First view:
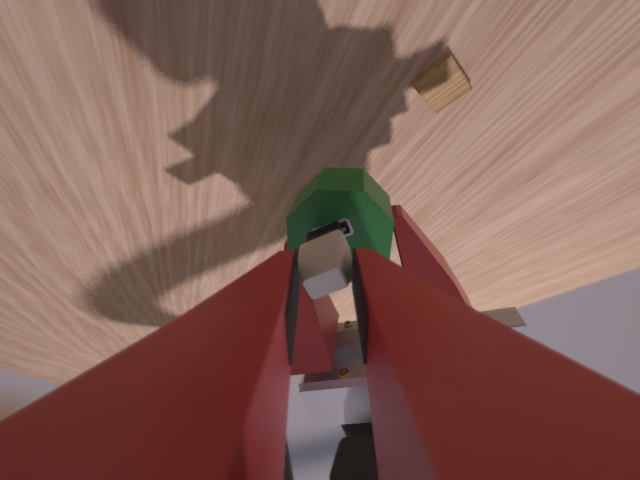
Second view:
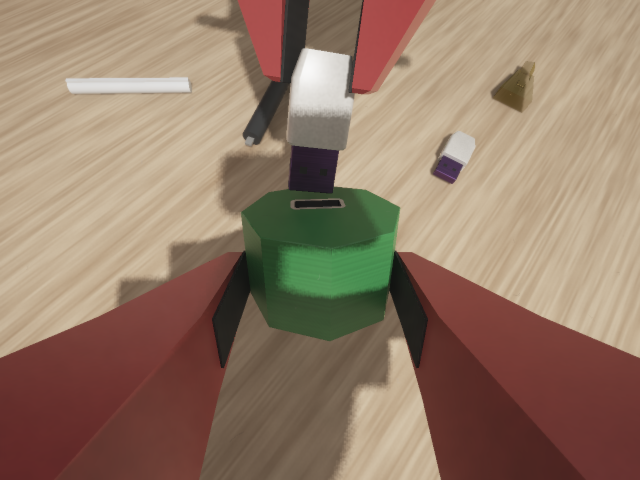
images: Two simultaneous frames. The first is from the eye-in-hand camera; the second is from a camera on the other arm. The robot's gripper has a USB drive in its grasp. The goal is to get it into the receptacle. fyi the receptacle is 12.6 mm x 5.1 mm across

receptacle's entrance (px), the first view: (332,231)
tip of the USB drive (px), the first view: (324,231)
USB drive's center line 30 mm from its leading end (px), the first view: (325,278)
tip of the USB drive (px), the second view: (310,189)
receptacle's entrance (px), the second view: (317,203)
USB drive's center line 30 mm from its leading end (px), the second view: (325,65)
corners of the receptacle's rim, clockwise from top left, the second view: (294,201), (339,199), (341,206), (294,208)
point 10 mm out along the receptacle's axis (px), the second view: (317,167)
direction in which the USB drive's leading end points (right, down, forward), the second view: [-0.13, 0.89, 0.45]
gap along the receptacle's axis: 3 mm
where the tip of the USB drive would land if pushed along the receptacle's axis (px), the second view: (310,200)
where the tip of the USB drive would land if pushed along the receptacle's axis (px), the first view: (325,227)
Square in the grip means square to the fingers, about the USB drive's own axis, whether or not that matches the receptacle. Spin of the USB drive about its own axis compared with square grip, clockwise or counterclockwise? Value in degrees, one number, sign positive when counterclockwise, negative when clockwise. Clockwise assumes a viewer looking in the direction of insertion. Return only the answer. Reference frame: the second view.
+23
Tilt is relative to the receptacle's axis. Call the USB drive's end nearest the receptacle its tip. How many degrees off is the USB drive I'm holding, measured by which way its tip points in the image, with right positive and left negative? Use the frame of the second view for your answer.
-7°
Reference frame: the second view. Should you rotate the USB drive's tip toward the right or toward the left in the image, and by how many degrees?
Toward the right, 7°
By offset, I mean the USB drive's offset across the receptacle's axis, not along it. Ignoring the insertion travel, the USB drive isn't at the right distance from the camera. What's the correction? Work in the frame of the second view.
Bring it closer to the camera.
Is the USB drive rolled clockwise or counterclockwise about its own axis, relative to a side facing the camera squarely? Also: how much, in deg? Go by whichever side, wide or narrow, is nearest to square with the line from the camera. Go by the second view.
counterclockwise, 8°
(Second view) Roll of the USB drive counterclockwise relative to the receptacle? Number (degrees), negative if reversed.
+2
